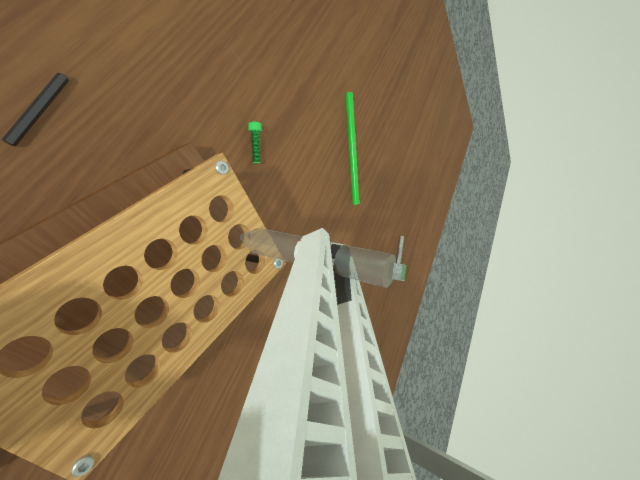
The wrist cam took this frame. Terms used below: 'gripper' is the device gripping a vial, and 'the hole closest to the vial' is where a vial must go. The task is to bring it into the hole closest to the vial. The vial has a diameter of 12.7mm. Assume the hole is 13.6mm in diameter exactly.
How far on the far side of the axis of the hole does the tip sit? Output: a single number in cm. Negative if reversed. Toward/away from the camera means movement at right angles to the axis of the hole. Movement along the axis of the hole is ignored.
0.0

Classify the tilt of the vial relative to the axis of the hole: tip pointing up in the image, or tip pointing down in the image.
up

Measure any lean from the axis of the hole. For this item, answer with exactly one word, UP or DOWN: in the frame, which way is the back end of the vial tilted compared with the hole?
DOWN

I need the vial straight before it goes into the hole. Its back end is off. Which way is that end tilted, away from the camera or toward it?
Away from the camera.

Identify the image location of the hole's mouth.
(239, 236)

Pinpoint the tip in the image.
(242, 237)

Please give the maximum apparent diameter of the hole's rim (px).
26

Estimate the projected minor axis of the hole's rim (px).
22

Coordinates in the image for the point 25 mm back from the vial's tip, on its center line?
(277, 245)

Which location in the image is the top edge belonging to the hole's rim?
(241, 224)

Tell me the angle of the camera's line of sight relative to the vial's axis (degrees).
42

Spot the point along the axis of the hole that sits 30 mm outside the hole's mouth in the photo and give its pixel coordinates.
(276, 241)

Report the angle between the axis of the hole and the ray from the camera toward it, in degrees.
33

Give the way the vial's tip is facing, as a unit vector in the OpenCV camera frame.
[-0.82, -0.16, 0.56]

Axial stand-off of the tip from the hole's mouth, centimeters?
0.2 cm

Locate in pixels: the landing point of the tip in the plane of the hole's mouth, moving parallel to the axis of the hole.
(239, 236)
